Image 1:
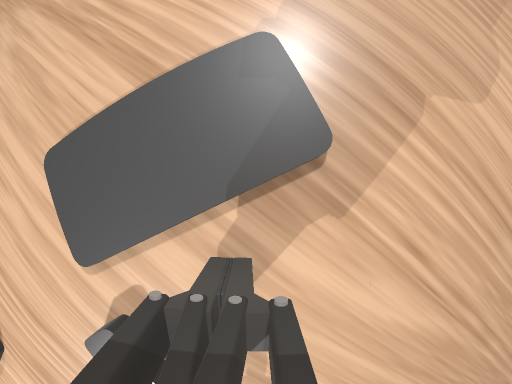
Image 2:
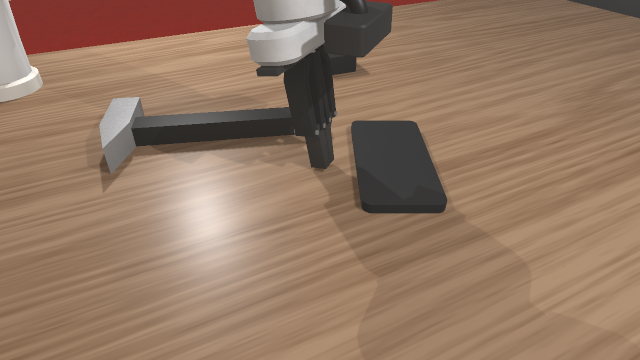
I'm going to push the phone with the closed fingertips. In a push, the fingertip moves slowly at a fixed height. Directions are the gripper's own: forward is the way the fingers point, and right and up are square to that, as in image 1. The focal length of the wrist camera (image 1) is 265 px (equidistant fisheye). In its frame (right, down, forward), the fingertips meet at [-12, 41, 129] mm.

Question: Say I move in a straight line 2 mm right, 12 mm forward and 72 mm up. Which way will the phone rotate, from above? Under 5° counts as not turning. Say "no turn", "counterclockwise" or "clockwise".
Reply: counterclockwise

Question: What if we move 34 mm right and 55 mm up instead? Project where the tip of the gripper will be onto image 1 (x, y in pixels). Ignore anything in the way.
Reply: [302, 161]

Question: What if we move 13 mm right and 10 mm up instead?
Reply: [257, 254]
